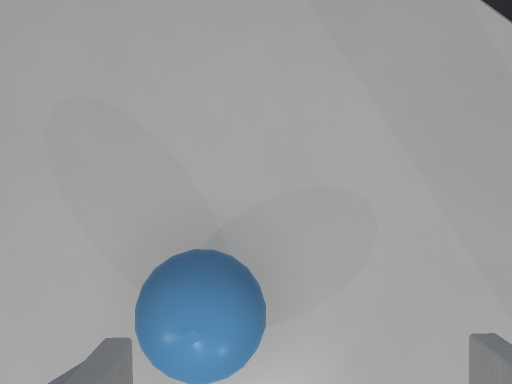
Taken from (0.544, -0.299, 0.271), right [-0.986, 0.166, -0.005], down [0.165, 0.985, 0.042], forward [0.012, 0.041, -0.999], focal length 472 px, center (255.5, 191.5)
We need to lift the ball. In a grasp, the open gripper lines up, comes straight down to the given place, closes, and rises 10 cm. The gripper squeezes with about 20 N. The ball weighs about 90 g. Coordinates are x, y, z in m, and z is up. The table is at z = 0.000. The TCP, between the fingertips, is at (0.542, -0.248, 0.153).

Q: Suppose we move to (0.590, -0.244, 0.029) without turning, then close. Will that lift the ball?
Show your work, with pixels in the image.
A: Open fingertips: (106, 292) and (270, 290)
Their height above the table: 0.029 m
Way in: clear.
The fingers overlap it by 0.037 m from their tips.
Width at the pads: 0.065 m
Once gripped, the pads press on it head-on.
Weight: about 90 g
Center of mass: (201, 314), 0.011 m horizontally from the middle of where it's gripped
The pads can hold that.
Answer: Yes
